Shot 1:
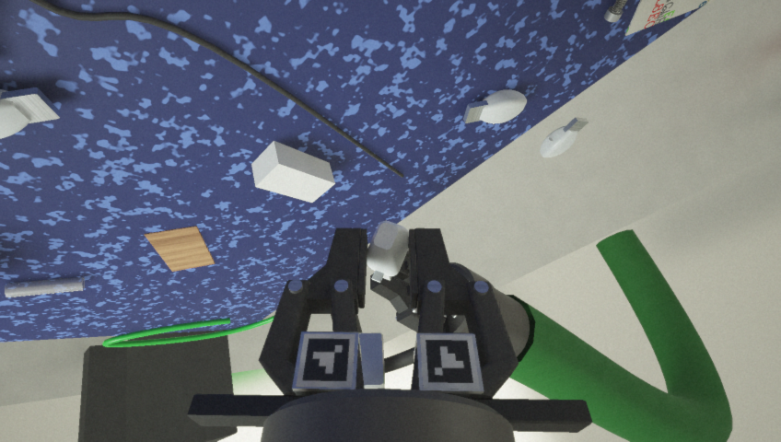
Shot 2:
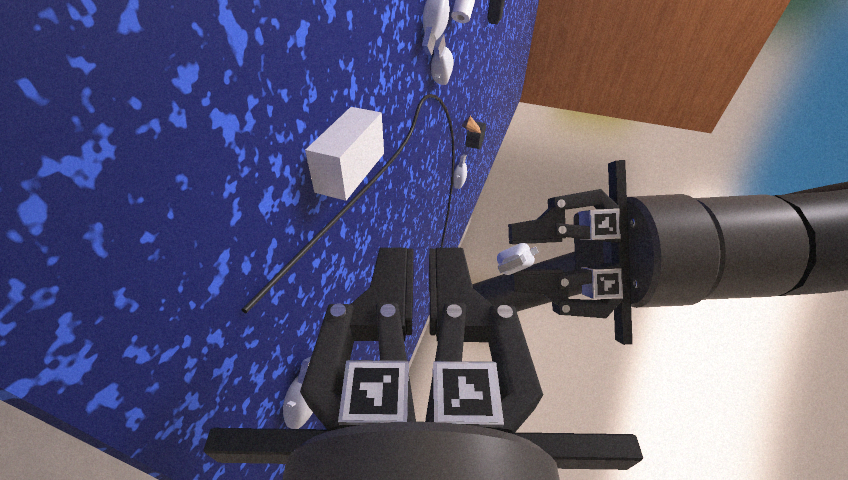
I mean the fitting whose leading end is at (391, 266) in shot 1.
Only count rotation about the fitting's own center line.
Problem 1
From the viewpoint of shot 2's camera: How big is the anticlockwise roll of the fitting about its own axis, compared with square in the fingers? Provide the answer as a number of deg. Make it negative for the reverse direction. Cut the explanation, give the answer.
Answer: 22
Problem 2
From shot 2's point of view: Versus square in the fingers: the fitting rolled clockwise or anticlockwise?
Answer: anticlockwise
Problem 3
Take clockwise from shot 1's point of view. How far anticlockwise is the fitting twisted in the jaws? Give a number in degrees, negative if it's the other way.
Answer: -22
